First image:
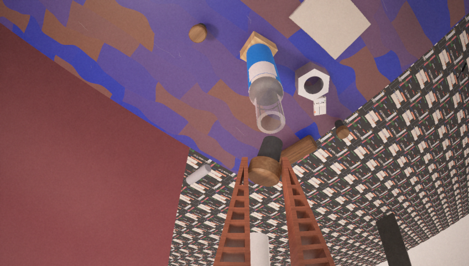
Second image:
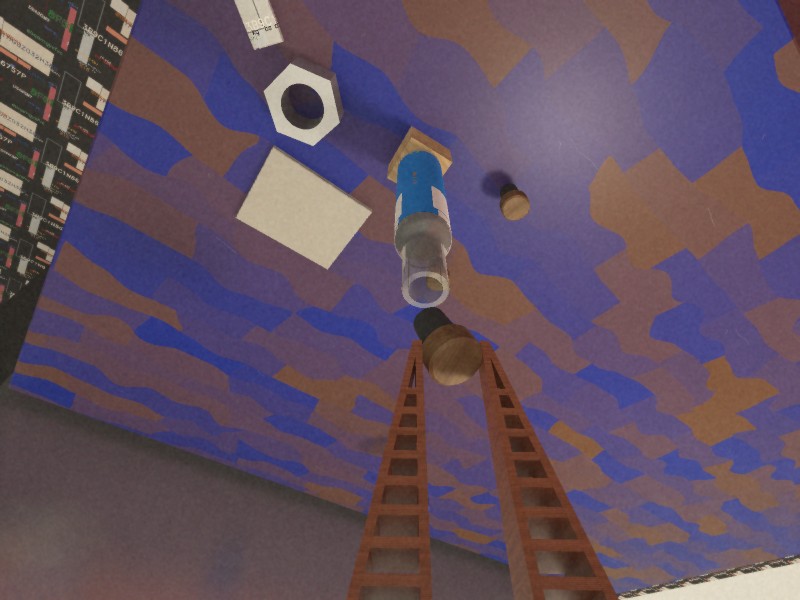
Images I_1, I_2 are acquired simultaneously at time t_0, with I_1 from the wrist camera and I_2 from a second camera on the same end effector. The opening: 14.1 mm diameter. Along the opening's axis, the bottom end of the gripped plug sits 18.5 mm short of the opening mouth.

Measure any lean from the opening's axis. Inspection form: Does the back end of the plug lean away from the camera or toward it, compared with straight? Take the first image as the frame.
The back end leans 8° away from the camera.
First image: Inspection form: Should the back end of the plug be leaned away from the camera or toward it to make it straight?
The back end should be leaned 8° toward the camera.
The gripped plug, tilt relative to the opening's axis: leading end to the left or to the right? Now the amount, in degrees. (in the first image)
19 degrees right
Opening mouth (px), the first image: x=271, y=122
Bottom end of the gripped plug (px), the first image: x=273, y=142
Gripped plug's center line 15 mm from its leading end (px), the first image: x=267, y=162
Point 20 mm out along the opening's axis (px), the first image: x=274, y=143
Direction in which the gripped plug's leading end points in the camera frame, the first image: [0.31, -0.75, 0.58]
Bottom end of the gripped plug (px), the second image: x=429, y=321
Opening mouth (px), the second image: x=425, y=290
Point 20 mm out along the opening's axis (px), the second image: x=427, y=325
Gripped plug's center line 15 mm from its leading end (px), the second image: x=444, y=344
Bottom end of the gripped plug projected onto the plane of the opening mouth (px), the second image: x=427, y=289
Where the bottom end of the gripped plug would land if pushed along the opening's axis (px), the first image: x=270, y=123
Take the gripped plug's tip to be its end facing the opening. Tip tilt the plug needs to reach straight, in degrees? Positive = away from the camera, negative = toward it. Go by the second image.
-10°
